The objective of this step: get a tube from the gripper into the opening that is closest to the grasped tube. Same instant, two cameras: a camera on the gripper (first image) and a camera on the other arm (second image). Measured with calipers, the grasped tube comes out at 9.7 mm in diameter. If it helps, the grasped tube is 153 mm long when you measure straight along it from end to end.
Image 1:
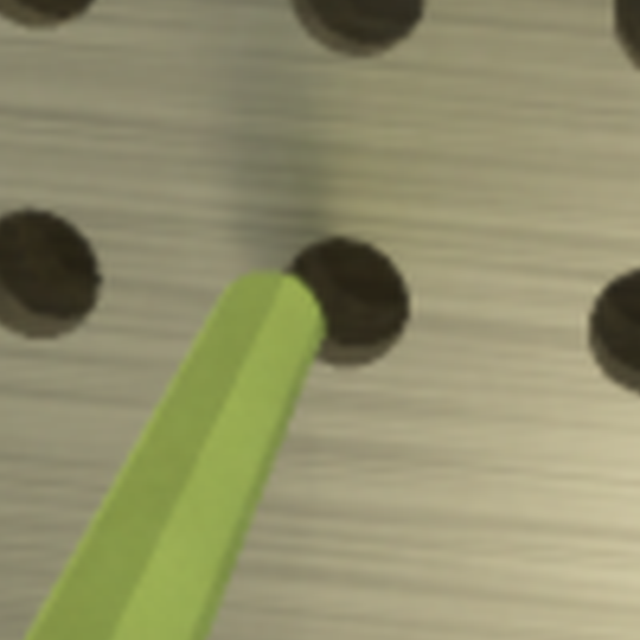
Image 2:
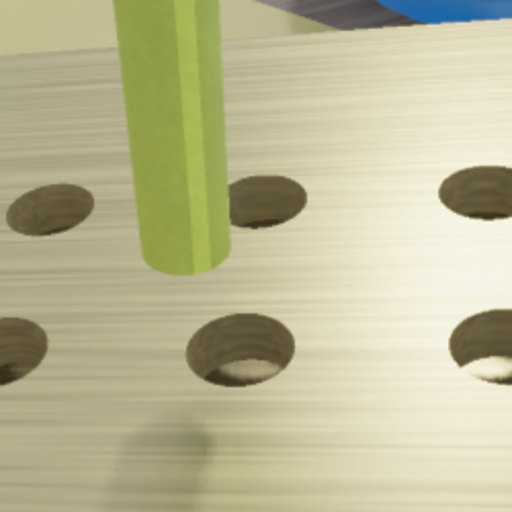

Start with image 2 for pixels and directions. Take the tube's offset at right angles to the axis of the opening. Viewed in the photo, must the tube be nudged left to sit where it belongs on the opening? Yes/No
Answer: No
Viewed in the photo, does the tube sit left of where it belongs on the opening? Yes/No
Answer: Yes
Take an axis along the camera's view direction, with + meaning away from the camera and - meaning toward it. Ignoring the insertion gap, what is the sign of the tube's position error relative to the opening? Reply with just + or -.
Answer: +
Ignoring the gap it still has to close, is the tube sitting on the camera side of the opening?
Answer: No
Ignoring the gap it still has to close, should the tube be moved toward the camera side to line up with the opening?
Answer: Yes
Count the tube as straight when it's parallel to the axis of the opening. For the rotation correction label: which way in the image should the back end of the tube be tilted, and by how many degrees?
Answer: Left, 4°
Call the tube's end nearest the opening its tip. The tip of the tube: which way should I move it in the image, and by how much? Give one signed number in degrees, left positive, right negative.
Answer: -4°
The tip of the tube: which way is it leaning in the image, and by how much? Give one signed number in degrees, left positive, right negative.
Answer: 4°
